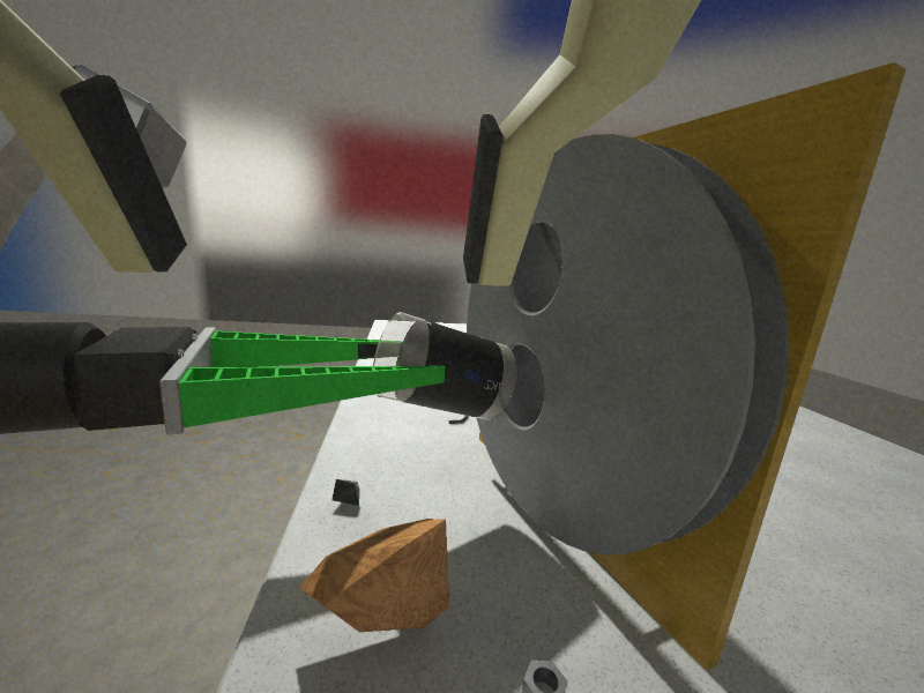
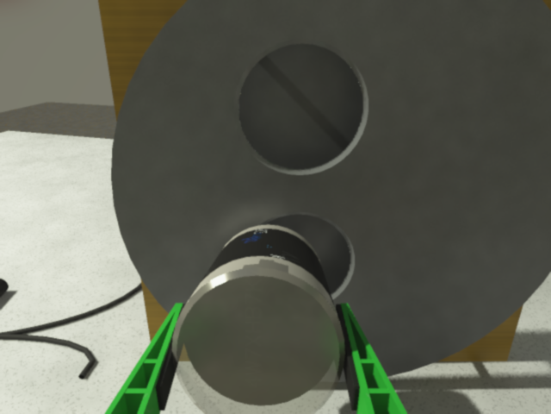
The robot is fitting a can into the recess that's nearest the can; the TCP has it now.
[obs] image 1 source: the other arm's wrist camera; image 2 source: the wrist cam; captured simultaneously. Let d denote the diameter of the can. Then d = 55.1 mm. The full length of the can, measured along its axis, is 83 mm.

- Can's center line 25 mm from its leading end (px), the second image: (266, 293)
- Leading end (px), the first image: (495, 382)
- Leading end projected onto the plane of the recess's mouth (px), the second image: (268, 267)
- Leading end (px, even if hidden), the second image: (268, 277)
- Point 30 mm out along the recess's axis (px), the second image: (300, 298)
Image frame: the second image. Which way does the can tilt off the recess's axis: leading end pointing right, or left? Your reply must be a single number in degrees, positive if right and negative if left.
0.8
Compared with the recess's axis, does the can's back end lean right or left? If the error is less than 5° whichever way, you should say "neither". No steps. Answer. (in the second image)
neither
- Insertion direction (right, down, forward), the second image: [0.00, -0.40, 0.92]
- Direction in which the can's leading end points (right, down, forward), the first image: [0.86, 0.25, 0.45]
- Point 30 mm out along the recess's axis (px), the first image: (479, 389)
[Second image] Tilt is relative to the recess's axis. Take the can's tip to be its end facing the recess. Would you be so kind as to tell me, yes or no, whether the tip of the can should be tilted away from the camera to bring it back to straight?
No
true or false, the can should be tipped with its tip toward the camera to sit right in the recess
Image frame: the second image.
true
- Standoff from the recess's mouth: 9.9 mm
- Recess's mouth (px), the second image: (297, 264)
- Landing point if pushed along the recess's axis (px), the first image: (507, 381)
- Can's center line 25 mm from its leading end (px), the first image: (465, 374)
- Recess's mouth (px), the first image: (518, 385)
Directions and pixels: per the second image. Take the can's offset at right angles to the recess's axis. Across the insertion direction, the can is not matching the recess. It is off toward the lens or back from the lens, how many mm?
Back from the lens, 1.2 mm.
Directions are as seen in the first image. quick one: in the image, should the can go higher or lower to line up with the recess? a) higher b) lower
b
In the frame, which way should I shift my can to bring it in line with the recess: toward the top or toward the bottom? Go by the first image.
bottom
